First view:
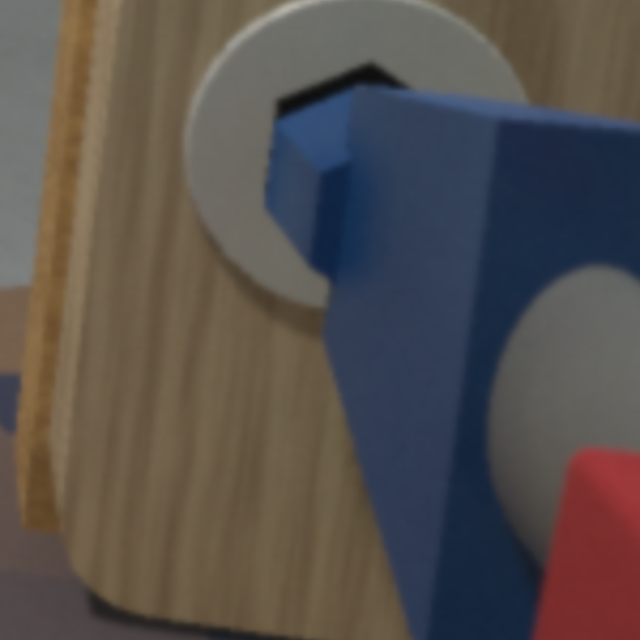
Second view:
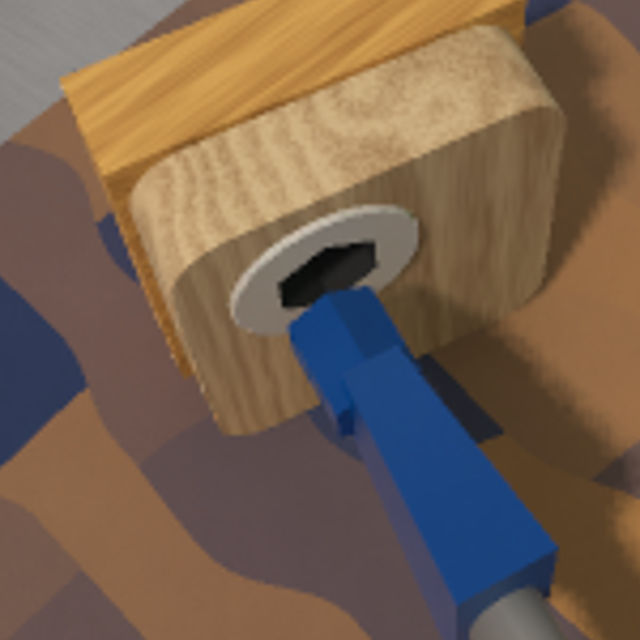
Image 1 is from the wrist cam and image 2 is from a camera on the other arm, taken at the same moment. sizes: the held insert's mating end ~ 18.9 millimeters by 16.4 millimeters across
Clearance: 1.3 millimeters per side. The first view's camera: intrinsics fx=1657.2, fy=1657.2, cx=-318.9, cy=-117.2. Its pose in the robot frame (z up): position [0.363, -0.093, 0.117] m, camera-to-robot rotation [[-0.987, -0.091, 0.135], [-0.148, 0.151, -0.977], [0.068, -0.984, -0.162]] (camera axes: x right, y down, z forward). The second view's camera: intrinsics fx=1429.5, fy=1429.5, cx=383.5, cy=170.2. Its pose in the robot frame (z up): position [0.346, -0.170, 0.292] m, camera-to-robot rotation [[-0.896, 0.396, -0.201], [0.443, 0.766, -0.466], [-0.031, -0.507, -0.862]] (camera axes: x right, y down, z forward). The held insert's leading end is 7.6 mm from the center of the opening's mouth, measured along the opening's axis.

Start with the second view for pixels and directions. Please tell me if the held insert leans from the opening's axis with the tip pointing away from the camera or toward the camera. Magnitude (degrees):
away, 1°
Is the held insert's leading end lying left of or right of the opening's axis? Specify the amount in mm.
left, 3.2 mm
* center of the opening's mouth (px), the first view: [358, 156]
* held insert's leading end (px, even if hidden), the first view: [345, 170]
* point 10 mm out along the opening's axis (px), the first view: [382, 185]
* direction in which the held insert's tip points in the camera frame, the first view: [0.11, -0.12, 0.99]
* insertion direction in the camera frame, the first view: [0.15, -0.15, 0.98]
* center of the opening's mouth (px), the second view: [328, 275]
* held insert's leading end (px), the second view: [330, 316]
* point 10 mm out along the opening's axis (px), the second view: [352, 321]
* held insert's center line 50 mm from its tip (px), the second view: [473, 562]
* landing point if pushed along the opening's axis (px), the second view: [311, 281]
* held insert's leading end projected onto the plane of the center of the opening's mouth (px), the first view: [328, 148]
